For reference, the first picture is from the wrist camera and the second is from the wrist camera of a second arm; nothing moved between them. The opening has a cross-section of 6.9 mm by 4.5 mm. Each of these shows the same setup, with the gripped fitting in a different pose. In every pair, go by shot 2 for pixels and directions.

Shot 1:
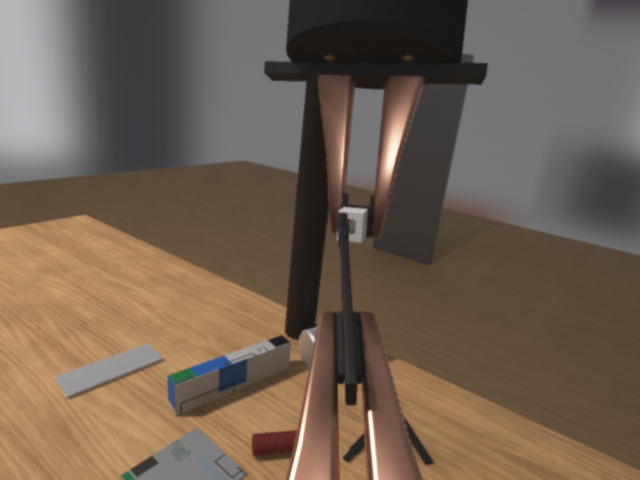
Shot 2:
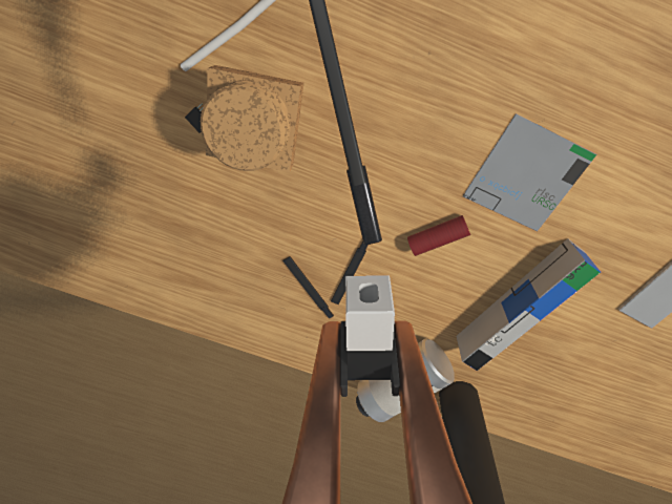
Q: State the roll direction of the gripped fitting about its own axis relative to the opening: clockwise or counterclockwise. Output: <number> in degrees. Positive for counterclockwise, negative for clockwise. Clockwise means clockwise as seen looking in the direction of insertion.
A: 1
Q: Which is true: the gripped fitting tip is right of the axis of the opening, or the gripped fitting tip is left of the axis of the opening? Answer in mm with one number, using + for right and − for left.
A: 0.6
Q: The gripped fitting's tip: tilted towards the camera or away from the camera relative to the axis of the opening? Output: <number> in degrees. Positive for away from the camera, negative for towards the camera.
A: -23
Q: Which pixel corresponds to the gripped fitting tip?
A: [372, 240]
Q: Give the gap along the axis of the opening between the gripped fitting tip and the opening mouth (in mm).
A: 19.3

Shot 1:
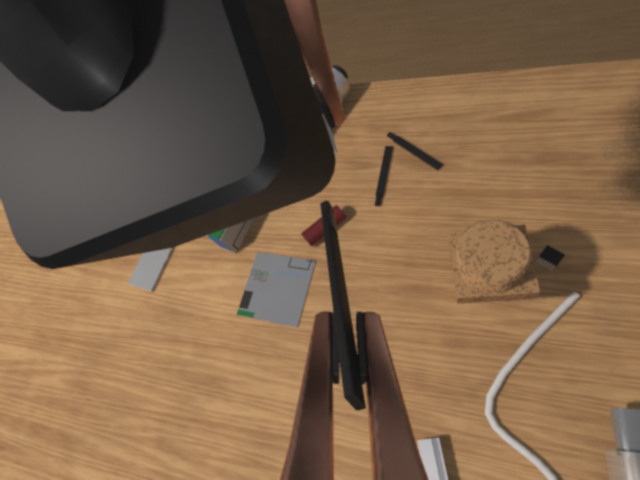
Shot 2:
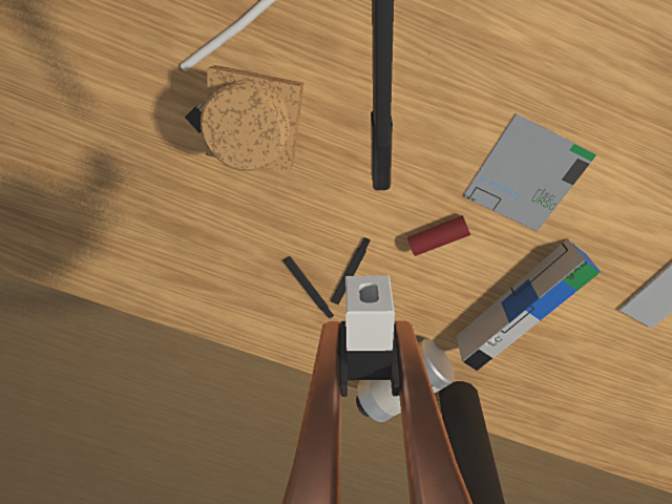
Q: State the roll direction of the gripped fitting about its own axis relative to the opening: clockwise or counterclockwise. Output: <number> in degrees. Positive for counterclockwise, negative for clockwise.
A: 1
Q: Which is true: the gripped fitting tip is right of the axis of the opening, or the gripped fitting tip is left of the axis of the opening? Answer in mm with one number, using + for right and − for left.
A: 2.0
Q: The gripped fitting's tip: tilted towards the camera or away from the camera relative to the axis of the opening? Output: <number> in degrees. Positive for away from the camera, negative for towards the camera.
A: 13
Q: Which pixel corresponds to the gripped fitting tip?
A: [380, 181]
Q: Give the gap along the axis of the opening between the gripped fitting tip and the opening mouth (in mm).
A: 27.2

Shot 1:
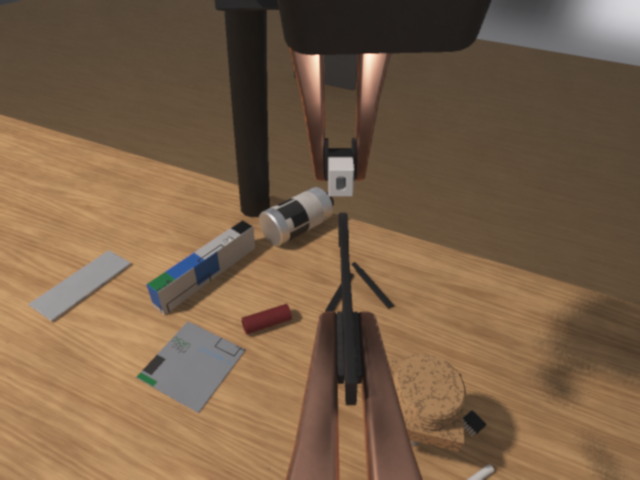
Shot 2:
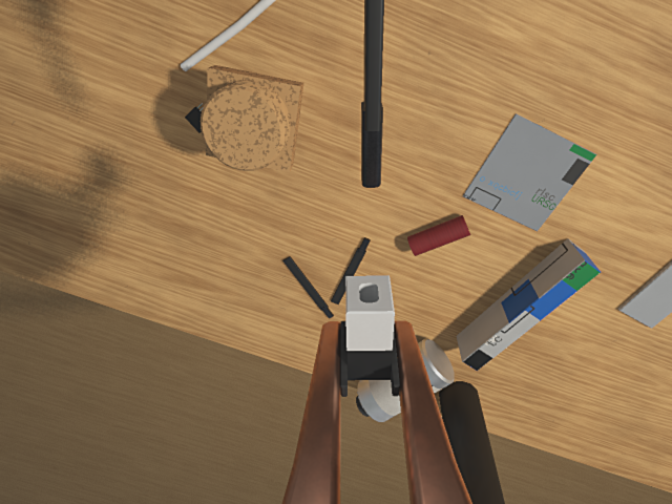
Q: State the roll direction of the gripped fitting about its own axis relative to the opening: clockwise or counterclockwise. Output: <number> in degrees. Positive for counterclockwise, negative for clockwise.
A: 0
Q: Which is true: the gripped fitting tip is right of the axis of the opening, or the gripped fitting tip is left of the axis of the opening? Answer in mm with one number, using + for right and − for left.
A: 0.0
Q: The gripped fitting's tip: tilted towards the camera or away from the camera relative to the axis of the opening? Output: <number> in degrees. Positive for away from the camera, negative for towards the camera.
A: 0
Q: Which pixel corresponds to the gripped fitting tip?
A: [370, 180]
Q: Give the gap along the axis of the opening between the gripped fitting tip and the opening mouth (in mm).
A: 29.3

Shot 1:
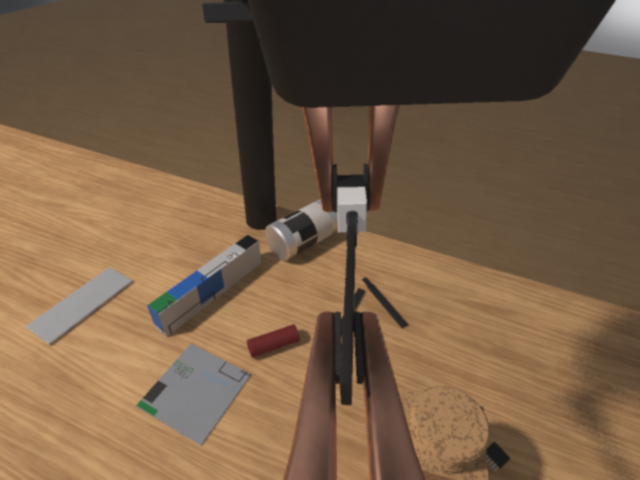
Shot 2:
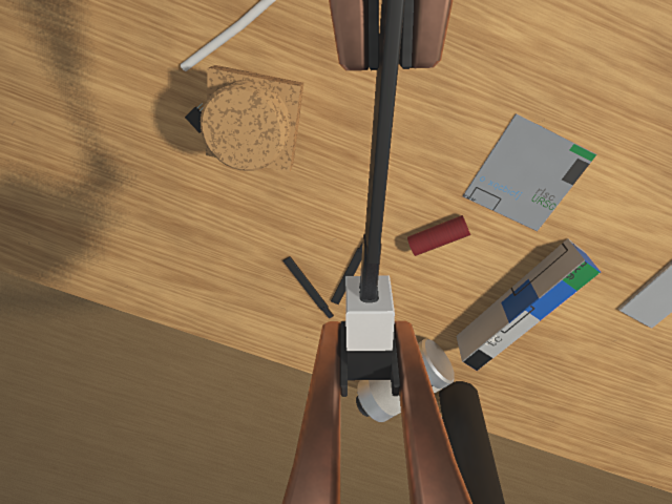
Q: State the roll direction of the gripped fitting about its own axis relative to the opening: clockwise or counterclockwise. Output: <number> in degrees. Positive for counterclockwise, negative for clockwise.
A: 2
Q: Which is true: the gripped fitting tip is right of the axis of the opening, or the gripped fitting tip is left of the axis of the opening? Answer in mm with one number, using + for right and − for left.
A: -0.2
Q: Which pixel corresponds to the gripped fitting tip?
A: [367, 291]
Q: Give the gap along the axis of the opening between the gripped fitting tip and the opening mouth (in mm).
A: 0.2
